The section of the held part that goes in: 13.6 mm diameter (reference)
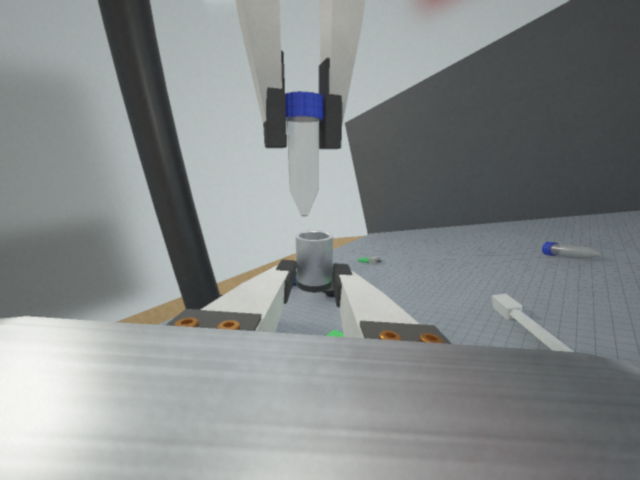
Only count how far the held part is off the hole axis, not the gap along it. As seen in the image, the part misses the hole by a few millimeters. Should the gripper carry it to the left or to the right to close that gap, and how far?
To the right, 4.7 mm
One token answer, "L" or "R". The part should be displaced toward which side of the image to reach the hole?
R
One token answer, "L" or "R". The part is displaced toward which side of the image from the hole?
L
